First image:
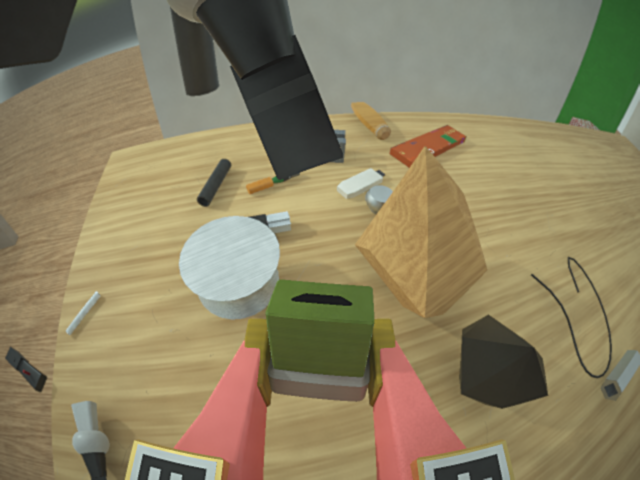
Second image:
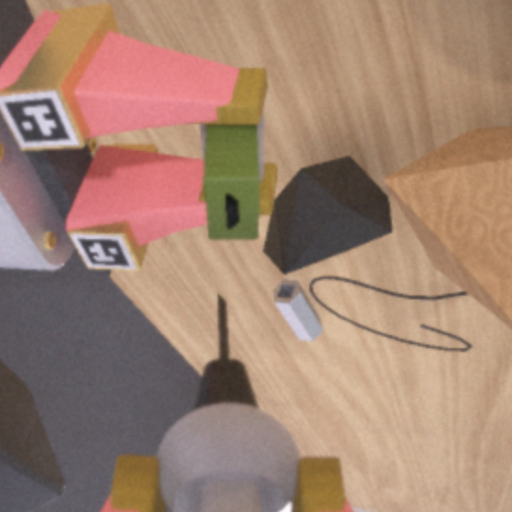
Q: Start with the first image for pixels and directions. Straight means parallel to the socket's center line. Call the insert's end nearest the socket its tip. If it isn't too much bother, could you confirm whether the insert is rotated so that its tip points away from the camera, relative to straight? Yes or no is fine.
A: No
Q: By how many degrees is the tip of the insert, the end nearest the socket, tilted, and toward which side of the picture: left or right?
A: 22° to the right
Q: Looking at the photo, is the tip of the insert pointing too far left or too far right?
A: It's pointing too far right.
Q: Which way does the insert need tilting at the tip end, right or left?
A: Left
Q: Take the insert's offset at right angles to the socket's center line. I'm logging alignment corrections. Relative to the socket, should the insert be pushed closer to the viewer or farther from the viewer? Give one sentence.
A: It should be pushed farther from the viewer.
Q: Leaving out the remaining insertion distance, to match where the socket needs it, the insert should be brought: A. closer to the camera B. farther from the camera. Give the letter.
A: B
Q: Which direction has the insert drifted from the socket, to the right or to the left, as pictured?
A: It has drifted to the left.
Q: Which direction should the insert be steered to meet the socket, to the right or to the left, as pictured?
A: It should be steered to the right.
